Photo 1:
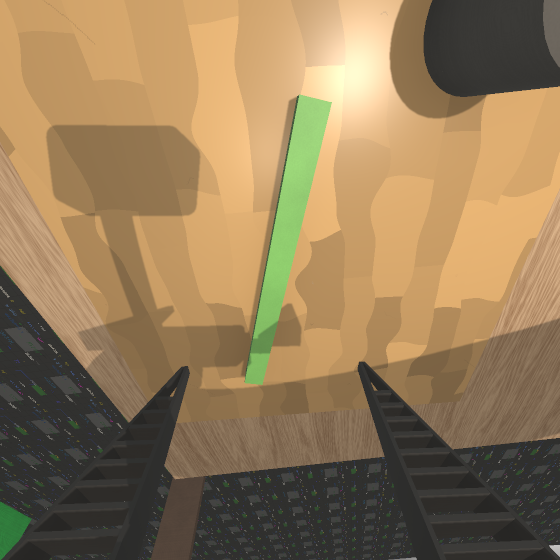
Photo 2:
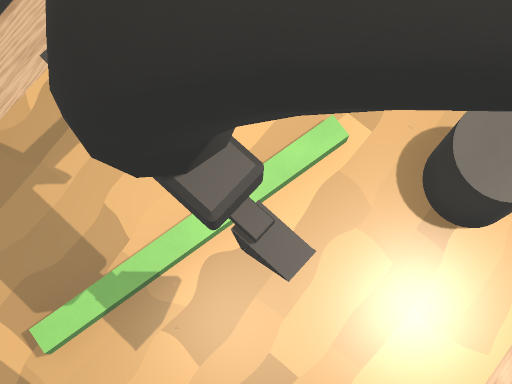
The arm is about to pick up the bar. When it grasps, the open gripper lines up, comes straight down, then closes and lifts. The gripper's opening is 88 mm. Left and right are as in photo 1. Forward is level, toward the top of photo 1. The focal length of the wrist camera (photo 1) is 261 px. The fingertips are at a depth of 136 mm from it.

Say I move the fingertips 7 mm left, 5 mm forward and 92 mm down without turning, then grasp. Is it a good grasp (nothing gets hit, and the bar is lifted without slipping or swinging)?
Yes.
